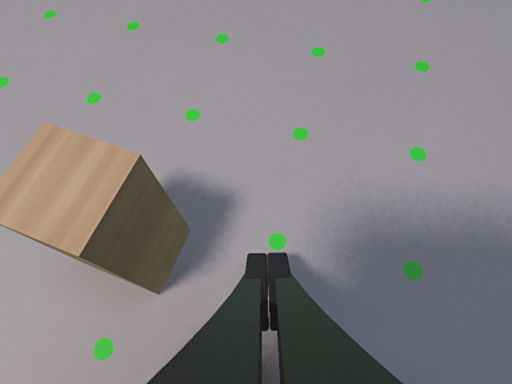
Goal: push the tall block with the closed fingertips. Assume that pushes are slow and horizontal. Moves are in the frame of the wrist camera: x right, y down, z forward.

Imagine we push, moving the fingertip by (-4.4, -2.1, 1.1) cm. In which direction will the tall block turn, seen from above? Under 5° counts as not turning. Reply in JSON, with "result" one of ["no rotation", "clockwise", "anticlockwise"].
{"result": "anticlockwise"}

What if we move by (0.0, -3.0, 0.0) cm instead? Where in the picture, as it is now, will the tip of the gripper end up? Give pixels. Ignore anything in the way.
(267, 187)

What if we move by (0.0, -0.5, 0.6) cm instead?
(267, 248)
